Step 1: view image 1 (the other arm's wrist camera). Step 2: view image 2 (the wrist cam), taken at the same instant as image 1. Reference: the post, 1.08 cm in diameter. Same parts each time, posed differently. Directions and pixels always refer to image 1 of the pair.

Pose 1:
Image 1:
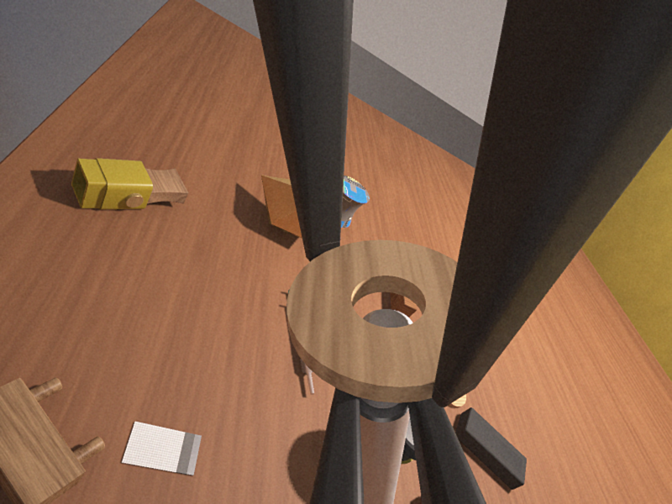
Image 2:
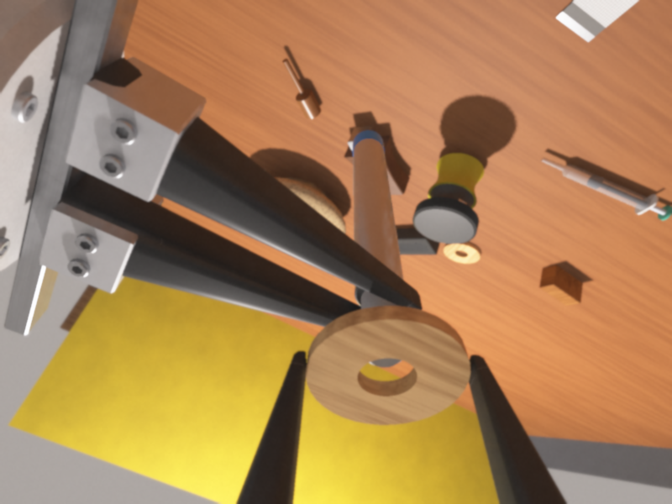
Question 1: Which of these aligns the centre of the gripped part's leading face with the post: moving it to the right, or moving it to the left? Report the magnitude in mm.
Right, 0.3 mm
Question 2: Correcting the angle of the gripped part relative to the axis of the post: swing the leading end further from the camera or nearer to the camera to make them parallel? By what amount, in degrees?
0°

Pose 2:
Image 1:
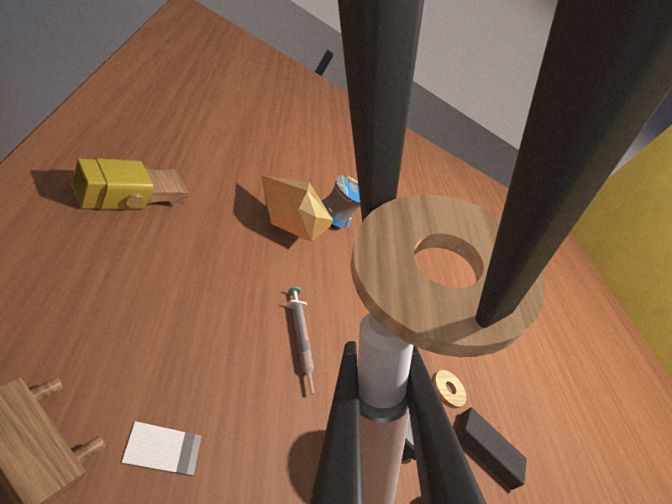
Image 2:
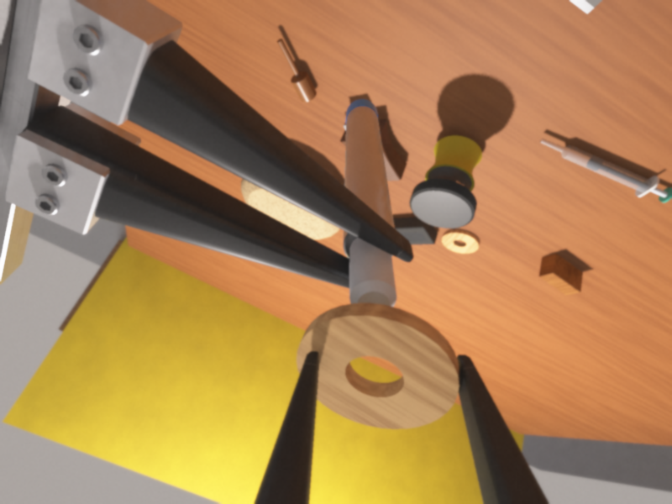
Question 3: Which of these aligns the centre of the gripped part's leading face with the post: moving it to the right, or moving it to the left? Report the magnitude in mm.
Left, 8.8 mm
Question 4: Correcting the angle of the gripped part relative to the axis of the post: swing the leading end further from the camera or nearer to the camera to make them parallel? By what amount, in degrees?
Nearer, 10°

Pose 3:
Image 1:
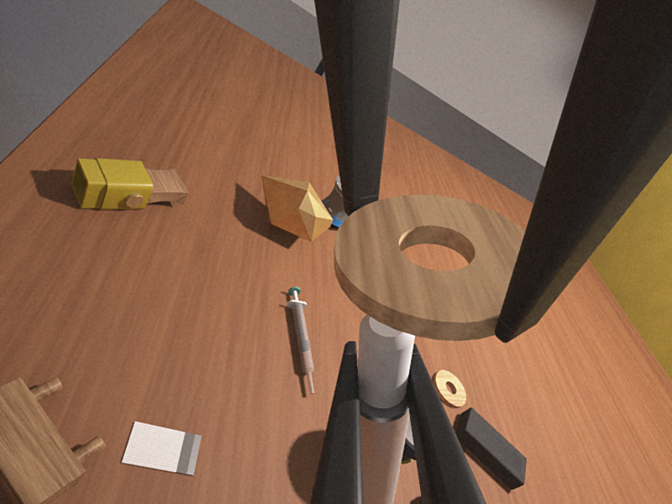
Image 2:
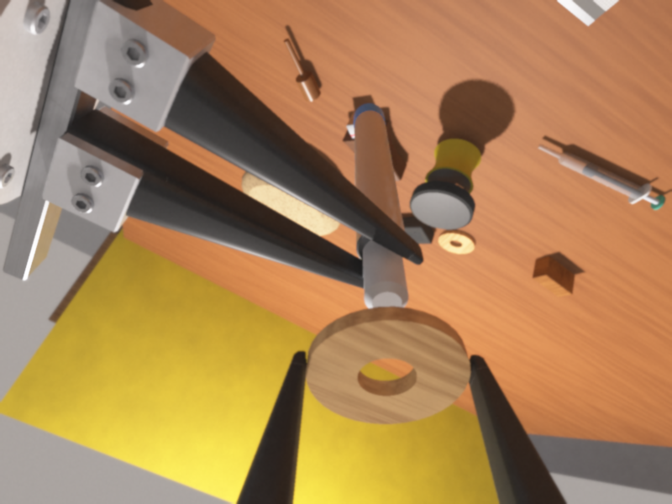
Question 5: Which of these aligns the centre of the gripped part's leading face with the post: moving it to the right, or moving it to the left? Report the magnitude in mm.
Left, 6.8 mm
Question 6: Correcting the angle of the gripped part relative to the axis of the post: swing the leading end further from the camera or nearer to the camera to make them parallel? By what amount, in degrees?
0°
